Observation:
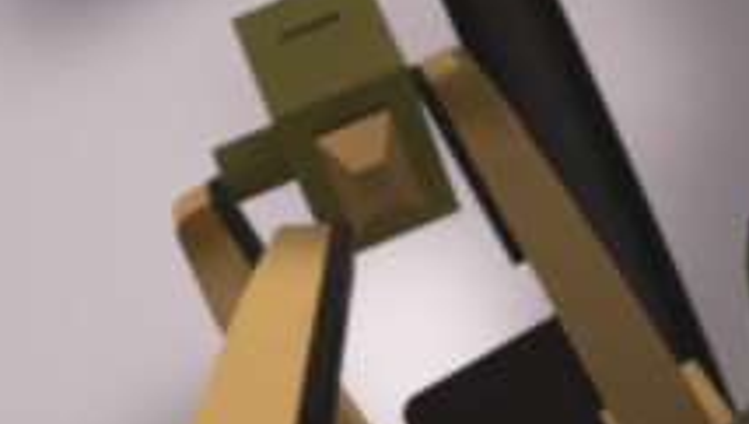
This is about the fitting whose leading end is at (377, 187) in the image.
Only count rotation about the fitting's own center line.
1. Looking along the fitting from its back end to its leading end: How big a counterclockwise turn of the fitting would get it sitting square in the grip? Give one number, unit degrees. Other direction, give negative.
-8

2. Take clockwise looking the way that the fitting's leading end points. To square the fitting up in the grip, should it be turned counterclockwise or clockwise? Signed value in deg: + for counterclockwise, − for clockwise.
-8
